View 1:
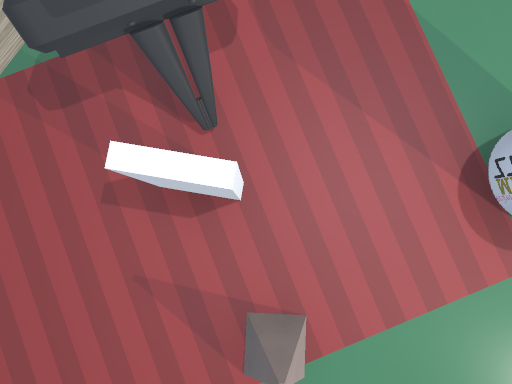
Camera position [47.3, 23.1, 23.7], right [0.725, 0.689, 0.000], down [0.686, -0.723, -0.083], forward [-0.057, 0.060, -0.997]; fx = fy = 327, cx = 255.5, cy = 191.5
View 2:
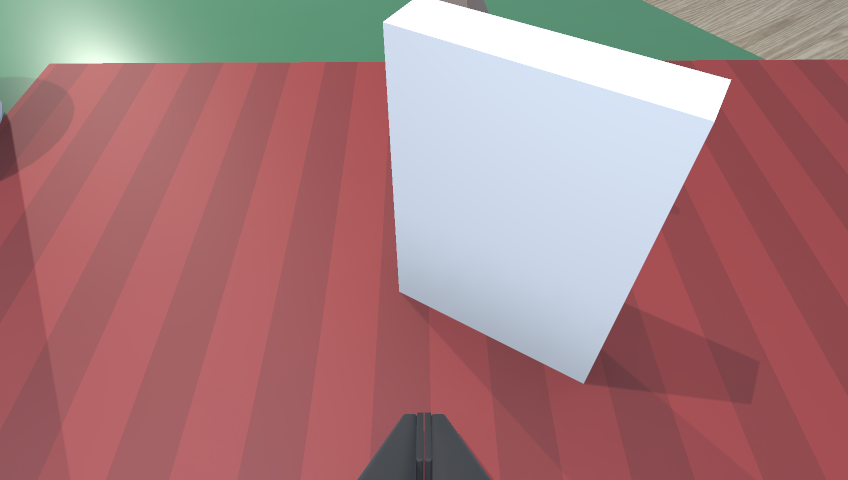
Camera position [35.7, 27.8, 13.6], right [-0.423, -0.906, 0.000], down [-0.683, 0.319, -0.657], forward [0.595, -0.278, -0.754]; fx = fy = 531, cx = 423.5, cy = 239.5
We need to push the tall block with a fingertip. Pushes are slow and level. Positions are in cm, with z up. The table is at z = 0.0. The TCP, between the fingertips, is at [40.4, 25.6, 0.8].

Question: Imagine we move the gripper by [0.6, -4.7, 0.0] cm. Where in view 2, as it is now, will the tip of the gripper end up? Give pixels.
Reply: [568, 331]

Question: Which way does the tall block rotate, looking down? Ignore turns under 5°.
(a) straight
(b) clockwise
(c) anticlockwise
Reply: c
